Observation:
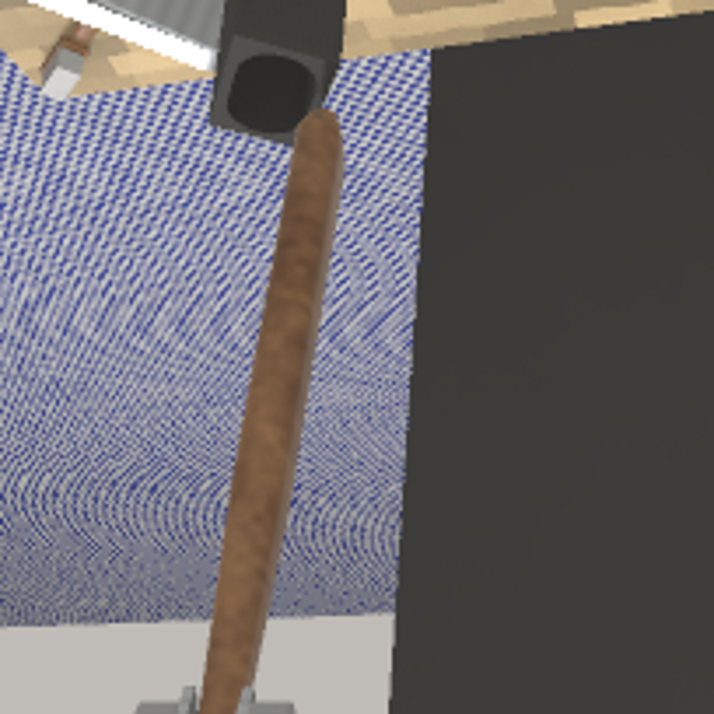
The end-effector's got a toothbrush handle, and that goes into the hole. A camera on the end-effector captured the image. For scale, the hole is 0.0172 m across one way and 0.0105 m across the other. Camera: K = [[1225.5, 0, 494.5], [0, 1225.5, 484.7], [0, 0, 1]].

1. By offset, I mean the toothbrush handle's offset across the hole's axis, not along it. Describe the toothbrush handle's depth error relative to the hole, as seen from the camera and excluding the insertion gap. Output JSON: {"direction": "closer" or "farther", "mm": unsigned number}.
{"direction": "farther", "mm": 1.4}
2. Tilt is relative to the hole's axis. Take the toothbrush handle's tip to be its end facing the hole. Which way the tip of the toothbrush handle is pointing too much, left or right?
It points too much to the right.
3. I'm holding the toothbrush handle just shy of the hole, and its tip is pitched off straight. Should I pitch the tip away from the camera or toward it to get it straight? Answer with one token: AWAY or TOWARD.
TOWARD
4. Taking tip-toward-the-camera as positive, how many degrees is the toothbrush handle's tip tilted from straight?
-3.2 degrees
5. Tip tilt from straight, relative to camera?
3.2° away from the camera.
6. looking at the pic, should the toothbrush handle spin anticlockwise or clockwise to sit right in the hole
clockwise
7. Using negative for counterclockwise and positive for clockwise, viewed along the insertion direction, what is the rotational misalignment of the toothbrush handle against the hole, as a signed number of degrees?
-18.1°
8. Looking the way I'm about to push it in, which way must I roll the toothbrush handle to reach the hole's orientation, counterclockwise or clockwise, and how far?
Clockwise, 18.1°.
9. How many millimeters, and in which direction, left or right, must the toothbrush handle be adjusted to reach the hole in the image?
7.4 mm, left
